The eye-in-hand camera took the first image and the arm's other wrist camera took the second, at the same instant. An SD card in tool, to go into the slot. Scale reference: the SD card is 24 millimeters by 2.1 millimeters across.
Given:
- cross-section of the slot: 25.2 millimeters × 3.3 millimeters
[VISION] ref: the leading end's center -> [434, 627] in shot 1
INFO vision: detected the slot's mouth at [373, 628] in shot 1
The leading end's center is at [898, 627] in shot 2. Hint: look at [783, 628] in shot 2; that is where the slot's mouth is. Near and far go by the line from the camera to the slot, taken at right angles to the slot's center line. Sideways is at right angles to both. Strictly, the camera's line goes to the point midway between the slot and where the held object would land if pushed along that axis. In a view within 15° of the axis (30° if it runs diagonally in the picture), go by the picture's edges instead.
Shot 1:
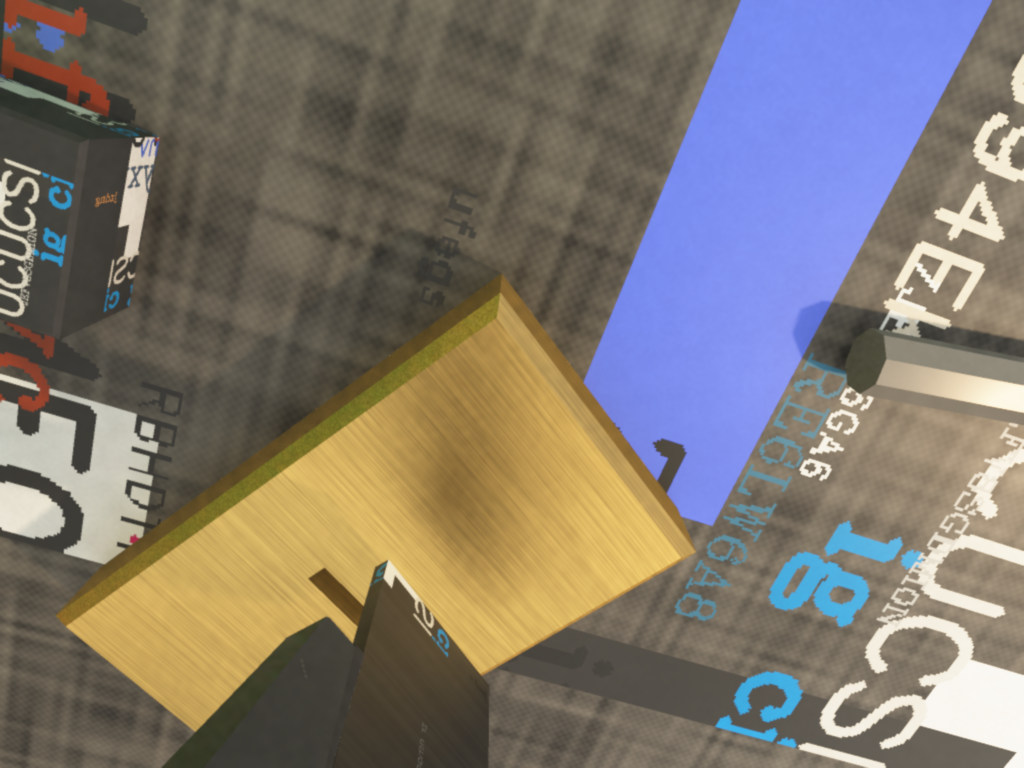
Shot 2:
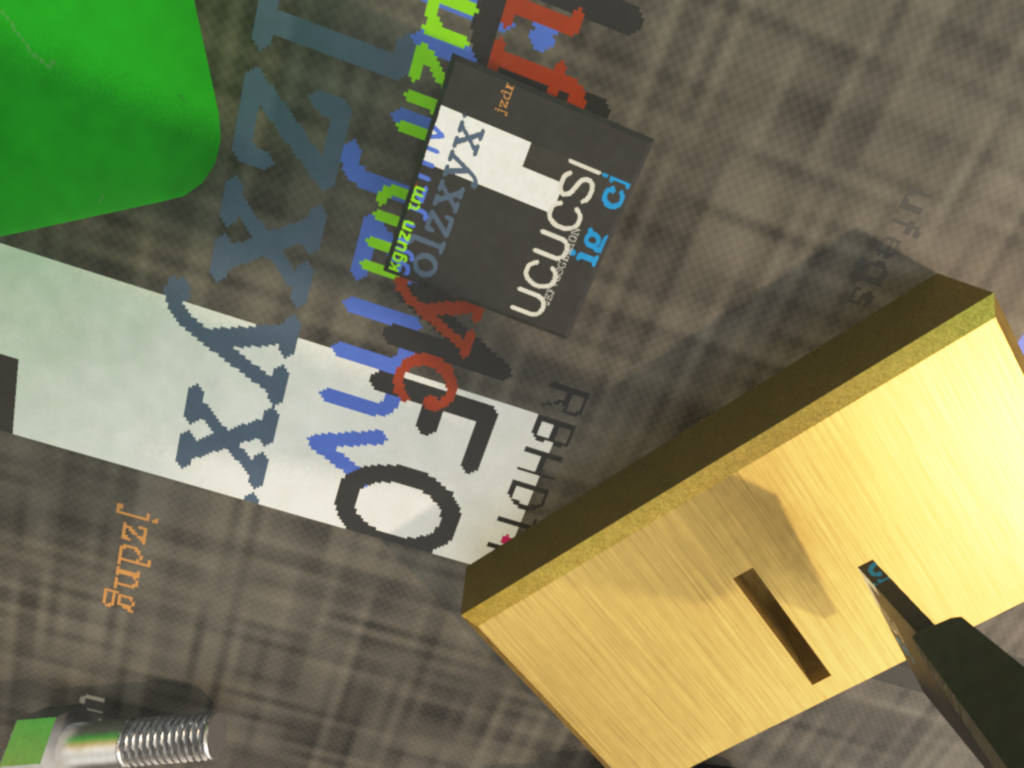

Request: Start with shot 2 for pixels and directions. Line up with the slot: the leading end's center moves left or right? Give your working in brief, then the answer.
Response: Leading end at [898, 627], slot at [783, 628]
Gap along the axis ≈ 9.0 mm
Pushed straight in, it lands at [864, 583]
Its miss has a component of 92.7 px right
Scale that way ≈ 6.91 px/mm
Offset = 92.7 / 6.91 = 13.4 mm
Answer: left
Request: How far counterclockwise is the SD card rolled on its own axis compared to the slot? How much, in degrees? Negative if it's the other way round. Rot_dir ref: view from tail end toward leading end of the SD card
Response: -5
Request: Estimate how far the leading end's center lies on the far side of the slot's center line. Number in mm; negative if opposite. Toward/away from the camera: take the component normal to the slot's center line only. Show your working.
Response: Shot 2: leading end at [898, 627], slot at [783, 628]
Shot 1: leading end at [434, 627], slot at [373, 628]
Let g be the gap along the axis, d the offset away from shot 2's camera, and s the offset to the right in shot 2
s ≈ 13.4 mm
In shot 2 it looks 5.2 mm out along the axis: 0.72 g + 0.7 d - 0.06 s = 5.2
In shot 1 it looks 7.8 mm across the axis (right is positive): 0.78 d + 0.62 s = 7.8
Solving: g = 9.0 mm, d = -0.7 mm
Answer: -0.7
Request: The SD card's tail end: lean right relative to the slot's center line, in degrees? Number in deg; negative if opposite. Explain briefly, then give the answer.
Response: Leading end at [898, 627]
10 mm back along its center line: [946, 683]
If it were straight, that would be at [943, 686]
The difference has a component of 4.5 px right
At about 8.79 px/mm, that's 4.5 / 8.79 = 0.5 mm
Its tail end leans asin(0.5 / 10) = 3° that way, so its leading end points left
Answer: +3
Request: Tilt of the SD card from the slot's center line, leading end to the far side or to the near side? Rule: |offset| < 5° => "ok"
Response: ok
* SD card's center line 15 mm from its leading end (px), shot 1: [423, 716]
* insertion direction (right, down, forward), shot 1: [0.00, -0.36, 0.93]
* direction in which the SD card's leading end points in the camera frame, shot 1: [-0.03, -0.32, 0.95]
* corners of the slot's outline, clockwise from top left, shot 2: [732, 578], [752, 567], [831, 675], [812, 685]
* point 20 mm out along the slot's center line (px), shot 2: [845, 744]
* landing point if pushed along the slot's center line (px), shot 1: [441, 583]
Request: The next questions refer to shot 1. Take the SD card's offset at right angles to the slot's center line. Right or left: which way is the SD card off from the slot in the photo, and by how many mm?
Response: Right, 8.4 mm
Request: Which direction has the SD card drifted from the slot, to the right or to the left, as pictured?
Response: It has drifted to the right.
